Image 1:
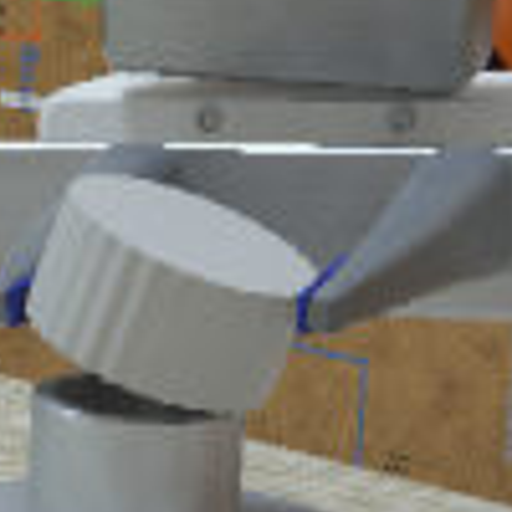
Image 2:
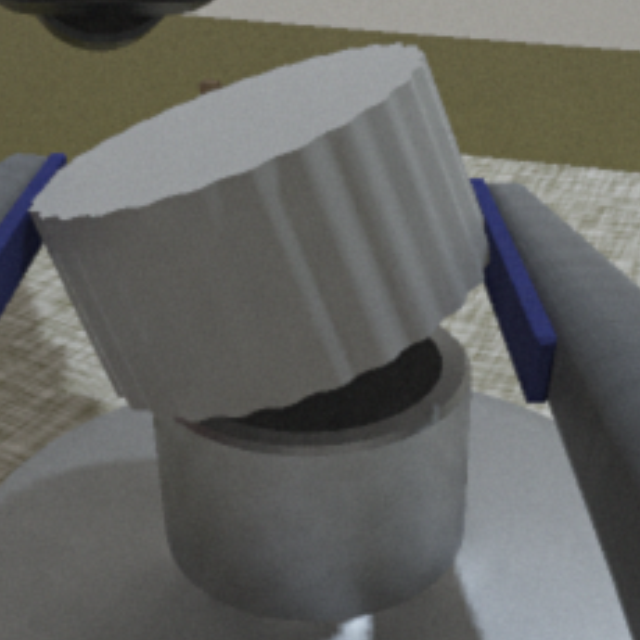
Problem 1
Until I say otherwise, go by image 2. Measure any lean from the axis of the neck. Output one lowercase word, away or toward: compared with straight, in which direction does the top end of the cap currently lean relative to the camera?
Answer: away
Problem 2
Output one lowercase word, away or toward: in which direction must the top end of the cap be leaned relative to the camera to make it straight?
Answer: toward
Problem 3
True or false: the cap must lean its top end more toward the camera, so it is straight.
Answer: True
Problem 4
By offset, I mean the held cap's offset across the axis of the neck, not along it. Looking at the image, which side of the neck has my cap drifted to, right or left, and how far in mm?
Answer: Left, 0.9 mm
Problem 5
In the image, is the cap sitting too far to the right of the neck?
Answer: No
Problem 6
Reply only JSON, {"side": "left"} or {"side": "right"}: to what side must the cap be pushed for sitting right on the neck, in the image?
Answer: {"side": "right"}
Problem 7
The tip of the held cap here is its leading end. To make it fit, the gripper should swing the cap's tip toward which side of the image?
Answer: Left
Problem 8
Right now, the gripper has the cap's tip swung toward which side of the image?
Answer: Right
